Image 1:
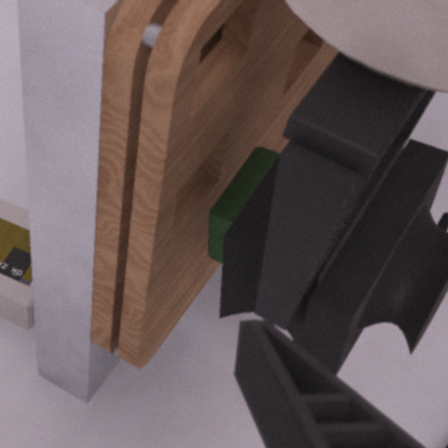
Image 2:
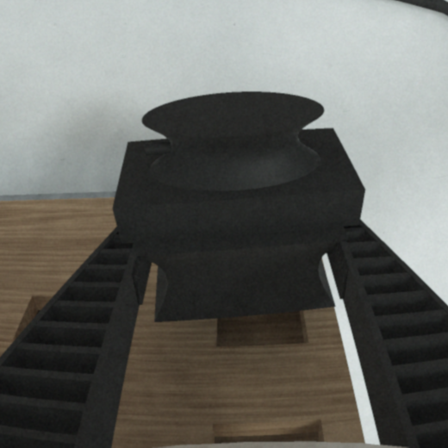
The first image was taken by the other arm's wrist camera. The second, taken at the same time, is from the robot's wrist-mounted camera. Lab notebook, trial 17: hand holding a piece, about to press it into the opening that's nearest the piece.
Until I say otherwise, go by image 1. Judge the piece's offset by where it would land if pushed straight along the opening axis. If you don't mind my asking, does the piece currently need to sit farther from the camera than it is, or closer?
closer
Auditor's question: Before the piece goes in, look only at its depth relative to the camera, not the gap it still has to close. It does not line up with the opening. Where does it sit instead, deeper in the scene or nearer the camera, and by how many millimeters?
Deeper in the scene, 9.2 mm
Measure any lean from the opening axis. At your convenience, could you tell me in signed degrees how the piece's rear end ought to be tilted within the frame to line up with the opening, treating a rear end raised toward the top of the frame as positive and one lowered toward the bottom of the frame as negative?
-4°
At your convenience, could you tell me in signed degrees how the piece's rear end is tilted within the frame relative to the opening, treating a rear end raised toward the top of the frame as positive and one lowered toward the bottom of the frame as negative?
+4°
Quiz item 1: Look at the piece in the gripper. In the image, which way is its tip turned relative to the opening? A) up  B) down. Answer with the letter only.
B
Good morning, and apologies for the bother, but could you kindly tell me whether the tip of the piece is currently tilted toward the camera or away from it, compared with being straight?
Away
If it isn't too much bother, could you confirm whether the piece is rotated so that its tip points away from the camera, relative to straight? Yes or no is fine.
Yes
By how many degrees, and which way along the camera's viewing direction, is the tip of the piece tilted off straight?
4° away from the camera
